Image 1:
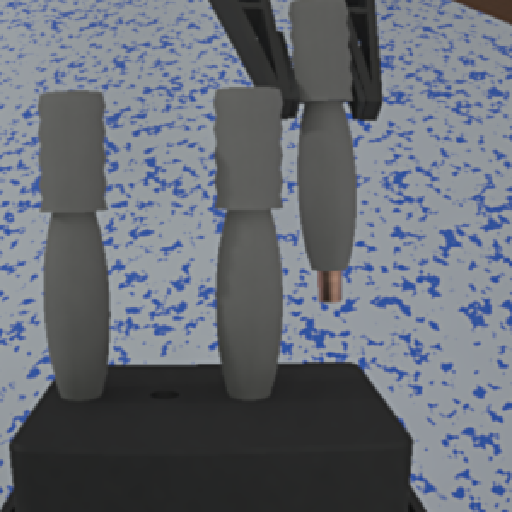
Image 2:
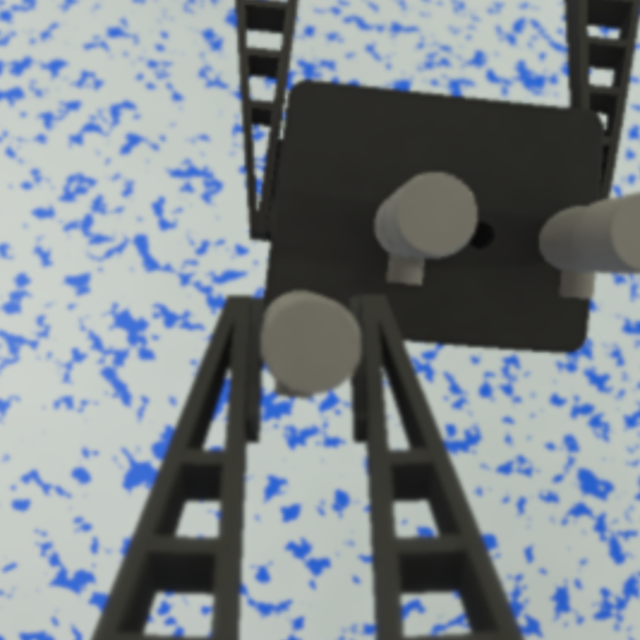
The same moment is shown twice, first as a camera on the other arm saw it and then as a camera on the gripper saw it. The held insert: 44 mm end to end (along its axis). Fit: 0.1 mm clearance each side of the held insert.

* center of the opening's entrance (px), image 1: (164, 394)
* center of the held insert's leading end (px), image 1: (330, 300)
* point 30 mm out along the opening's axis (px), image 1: (159, 165)
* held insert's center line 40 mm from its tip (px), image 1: (319, 30)
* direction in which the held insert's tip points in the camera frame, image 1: [0.05, 0.99, 0.16]
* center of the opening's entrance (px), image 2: (480, 235)
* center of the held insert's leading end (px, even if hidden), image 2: (296, 322)
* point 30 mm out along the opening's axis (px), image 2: (525, 227)
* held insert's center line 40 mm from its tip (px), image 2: (309, 343)
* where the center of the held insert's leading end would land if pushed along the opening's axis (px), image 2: (296, 318)
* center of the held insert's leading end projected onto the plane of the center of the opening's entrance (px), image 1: (328, 363)
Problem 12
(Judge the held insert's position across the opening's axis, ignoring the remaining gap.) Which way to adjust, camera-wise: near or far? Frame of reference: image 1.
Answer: Near.
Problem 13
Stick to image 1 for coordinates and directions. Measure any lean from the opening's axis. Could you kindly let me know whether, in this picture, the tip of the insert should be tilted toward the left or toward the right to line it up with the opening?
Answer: The tip should be tilted toward the left.
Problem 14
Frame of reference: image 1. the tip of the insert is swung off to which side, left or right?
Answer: right
